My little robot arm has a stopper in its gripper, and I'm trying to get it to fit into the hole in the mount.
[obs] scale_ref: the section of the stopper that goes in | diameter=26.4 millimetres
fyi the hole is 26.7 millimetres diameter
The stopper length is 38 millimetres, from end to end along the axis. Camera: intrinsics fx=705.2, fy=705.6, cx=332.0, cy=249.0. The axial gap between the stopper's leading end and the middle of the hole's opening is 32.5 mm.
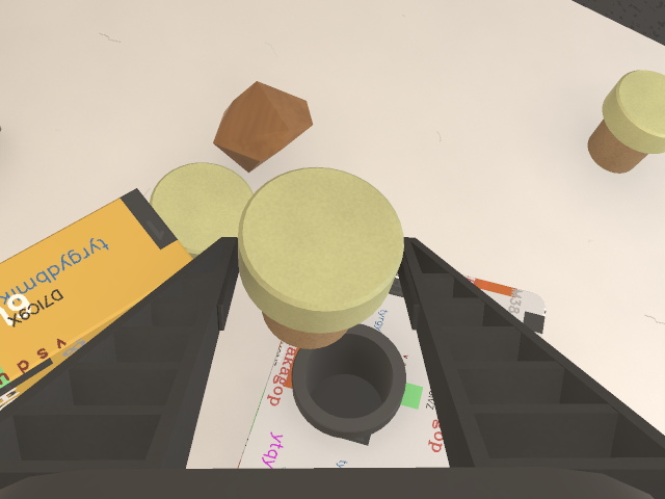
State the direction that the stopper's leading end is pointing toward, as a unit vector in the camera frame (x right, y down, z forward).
[-0.11, 0.49, 0.87]
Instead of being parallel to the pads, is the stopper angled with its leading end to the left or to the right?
left
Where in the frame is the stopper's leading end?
(308, 304)
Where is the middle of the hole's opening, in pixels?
(348, 374)
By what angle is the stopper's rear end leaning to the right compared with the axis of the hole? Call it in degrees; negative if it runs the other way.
5
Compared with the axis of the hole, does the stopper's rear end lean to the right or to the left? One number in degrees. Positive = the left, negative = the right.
-5
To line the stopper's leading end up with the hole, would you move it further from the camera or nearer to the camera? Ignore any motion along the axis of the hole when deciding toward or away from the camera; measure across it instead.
nearer
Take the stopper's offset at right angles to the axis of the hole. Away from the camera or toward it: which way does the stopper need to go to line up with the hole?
toward
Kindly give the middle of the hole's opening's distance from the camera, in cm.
21.6 cm
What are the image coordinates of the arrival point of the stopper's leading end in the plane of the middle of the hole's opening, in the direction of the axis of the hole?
(309, 350)
